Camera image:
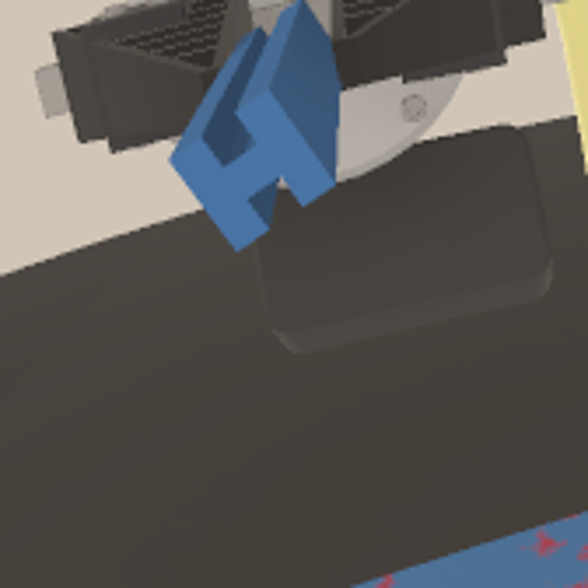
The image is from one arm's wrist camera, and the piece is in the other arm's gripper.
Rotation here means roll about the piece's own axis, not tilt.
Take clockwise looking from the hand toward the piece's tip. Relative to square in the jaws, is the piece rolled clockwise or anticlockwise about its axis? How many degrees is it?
22° clockwise
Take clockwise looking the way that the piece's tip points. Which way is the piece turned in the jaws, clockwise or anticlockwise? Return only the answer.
Clockwise
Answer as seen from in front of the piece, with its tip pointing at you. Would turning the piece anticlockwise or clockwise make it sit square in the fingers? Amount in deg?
22° clockwise
